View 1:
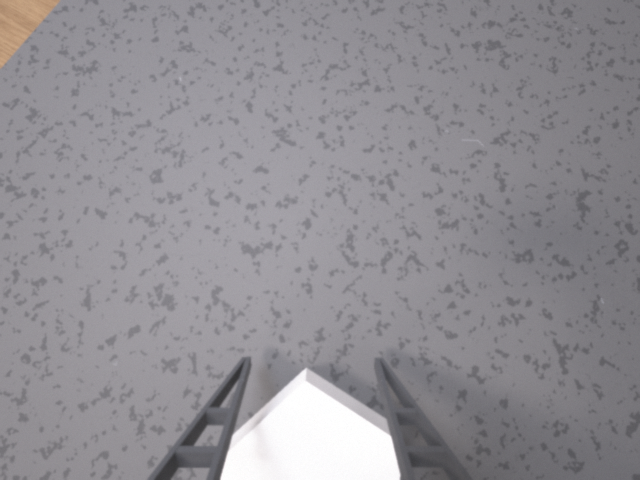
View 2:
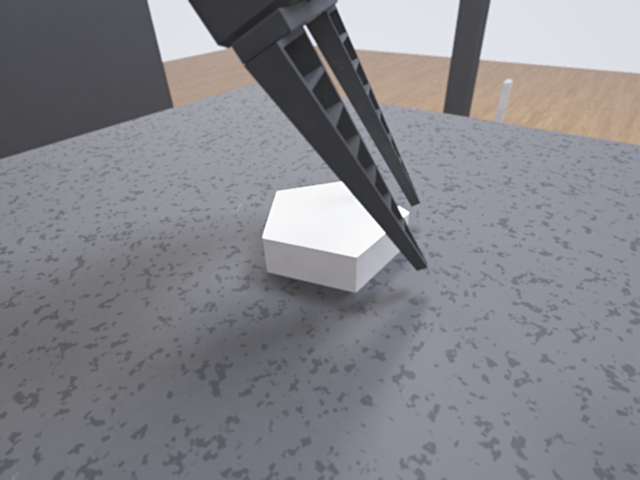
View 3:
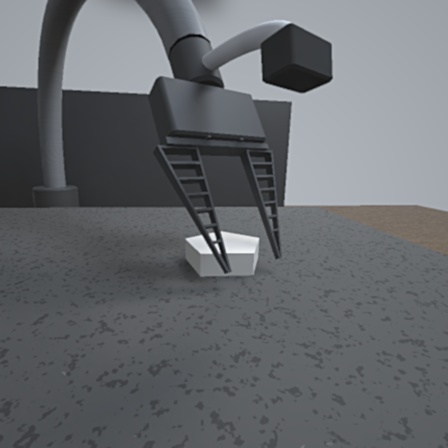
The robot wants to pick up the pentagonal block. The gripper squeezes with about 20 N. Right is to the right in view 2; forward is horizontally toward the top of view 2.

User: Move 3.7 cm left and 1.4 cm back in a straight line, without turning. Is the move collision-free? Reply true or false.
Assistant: false
